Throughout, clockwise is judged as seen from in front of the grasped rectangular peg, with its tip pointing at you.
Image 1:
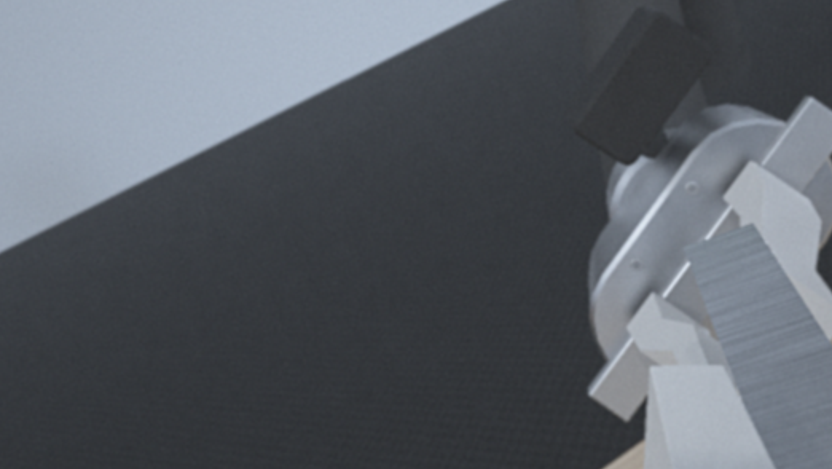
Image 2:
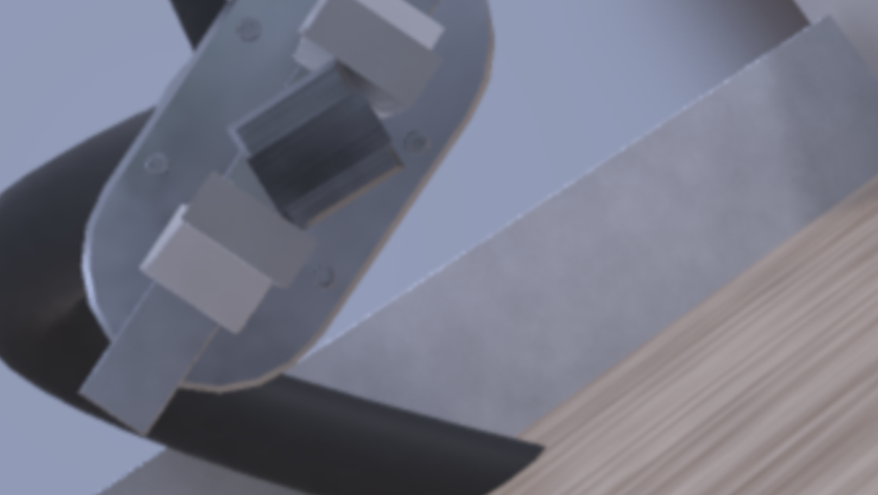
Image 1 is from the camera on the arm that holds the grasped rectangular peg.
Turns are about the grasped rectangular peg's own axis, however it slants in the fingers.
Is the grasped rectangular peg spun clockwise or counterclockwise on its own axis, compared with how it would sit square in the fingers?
clockwise
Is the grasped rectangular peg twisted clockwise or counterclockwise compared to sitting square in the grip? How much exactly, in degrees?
clockwise, 24 deg
